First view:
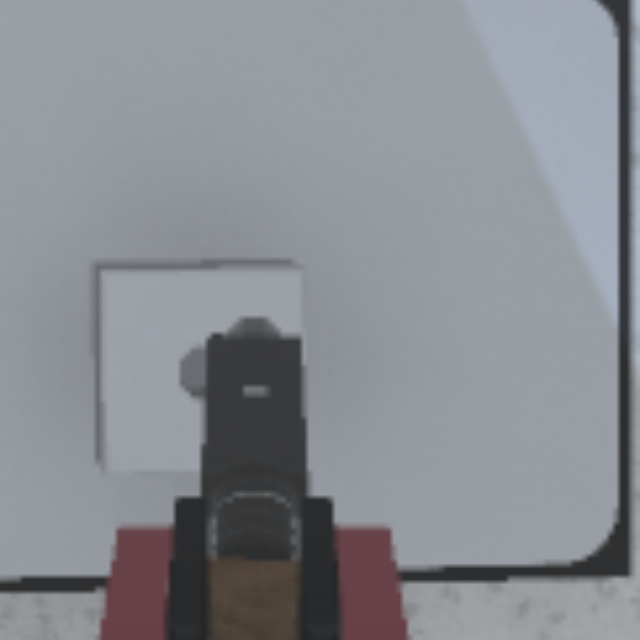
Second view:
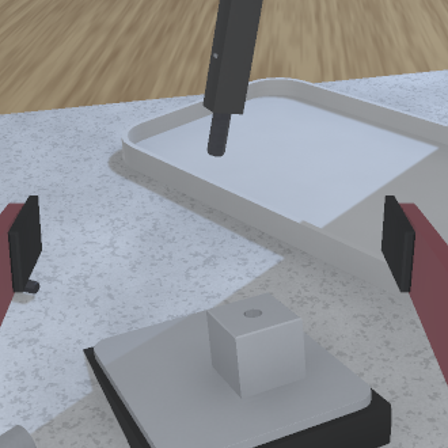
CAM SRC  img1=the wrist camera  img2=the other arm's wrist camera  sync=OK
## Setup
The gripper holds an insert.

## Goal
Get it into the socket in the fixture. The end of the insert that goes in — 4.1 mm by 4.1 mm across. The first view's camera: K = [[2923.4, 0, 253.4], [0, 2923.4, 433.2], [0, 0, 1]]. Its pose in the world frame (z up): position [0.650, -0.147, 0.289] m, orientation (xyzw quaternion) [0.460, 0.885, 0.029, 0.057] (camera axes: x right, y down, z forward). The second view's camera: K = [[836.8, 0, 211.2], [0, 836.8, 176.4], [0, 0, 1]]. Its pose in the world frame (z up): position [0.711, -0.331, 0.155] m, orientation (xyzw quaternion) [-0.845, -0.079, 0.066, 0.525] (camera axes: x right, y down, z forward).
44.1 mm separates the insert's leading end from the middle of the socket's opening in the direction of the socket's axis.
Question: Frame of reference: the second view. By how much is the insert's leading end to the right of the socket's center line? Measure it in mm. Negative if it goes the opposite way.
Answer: -5.6
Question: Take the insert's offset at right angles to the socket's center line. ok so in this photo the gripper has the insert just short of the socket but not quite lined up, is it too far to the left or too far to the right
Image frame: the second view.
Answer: too far to the left
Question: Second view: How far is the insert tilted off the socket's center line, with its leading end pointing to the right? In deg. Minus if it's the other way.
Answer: -15
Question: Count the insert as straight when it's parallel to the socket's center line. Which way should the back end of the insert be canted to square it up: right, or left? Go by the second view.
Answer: It should be canted left.
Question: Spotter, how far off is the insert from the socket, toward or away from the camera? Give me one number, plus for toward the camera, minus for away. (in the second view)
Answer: +2.0 mm
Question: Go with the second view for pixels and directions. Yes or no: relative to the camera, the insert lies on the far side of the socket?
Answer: No
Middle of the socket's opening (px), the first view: x=204, y=372
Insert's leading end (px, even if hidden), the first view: x=253, y=340
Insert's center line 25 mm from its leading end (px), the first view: x=254, y=453
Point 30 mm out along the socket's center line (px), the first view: x=233, y=402
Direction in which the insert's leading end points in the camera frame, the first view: [0.00, -0.33, 0.94]
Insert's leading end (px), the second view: x=215, y=154
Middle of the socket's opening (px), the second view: x=252, y=313
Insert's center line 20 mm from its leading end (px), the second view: x=228, y=73
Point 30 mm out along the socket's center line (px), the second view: x=243, y=204
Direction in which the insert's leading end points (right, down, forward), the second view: [-0.16, 0.94, 0.29]
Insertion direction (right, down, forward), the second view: [0.10, 0.95, 0.30]
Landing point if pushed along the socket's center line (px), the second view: x=231, y=318
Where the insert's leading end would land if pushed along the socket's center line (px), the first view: x=207, y=306
